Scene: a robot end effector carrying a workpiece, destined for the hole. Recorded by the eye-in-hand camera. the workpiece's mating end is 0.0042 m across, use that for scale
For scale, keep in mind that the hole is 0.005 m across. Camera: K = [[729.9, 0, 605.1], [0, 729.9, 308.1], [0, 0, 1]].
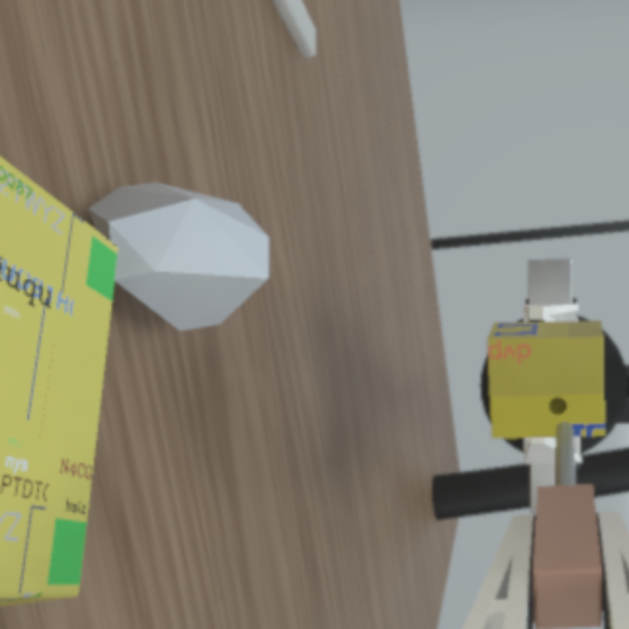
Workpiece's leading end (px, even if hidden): (564, 429)
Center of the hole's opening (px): (557, 406)
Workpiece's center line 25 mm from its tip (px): (565, 477)
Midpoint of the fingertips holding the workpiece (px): (566, 523)
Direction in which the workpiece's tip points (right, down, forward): [-0.06, -0.24, 0.97]
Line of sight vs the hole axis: 21 degrees
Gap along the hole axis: 22.7 mm
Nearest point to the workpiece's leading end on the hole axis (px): (555, 440)
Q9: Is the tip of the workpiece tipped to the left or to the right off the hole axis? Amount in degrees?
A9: 1 degree left
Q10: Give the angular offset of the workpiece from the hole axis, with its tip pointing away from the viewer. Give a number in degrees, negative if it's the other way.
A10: 0
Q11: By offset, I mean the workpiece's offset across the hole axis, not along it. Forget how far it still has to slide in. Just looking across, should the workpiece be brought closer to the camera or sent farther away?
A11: farther away
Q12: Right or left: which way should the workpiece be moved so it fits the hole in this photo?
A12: left
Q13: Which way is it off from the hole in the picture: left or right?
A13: Right
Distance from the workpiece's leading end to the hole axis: 3.4 mm
